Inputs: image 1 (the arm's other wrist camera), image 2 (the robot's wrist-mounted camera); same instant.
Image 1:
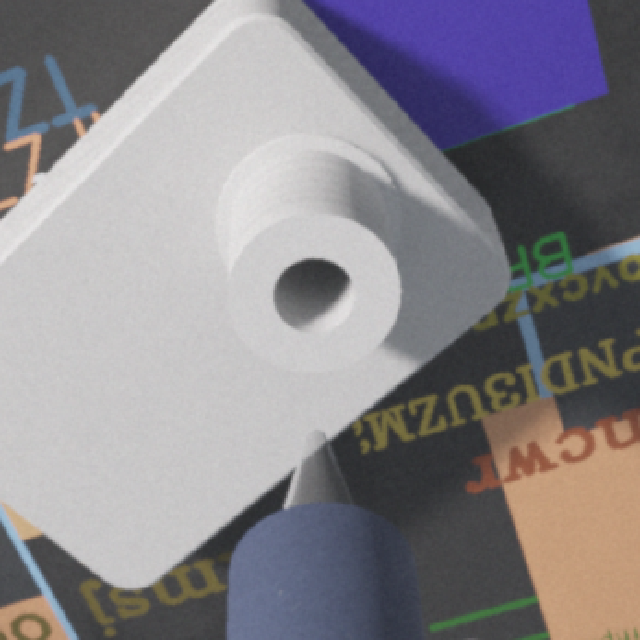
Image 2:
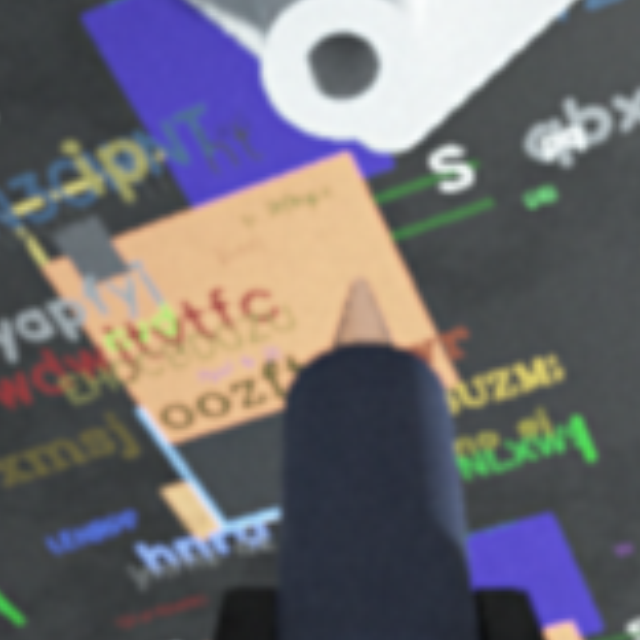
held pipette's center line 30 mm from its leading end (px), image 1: [325, 630]
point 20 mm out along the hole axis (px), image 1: [319, 369]
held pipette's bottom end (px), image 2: [360, 284]
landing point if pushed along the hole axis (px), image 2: [353, 97]
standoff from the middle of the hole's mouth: 44 mm
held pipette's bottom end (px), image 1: [316, 437]
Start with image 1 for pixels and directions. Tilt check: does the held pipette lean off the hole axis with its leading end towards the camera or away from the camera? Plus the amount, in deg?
towards, 3°
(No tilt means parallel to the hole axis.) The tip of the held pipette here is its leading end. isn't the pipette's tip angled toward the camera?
yes
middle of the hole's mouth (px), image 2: [342, 66]
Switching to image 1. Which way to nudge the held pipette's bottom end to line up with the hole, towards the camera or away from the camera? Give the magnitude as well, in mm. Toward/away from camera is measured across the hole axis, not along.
away, 5 mm
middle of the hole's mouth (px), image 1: [313, 296]
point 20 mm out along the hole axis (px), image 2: [344, 141]
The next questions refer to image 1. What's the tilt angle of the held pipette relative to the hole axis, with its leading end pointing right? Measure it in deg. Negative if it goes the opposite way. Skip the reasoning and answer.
1
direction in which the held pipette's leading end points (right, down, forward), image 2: [0.00, -0.63, 0.78]
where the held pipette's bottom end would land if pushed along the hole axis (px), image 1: [304, 261]
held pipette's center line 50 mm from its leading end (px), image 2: [375, 609]
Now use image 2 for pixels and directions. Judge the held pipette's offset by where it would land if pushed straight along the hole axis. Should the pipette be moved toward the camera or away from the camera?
toward the camera
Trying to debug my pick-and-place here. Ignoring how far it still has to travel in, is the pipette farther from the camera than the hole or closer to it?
Farther
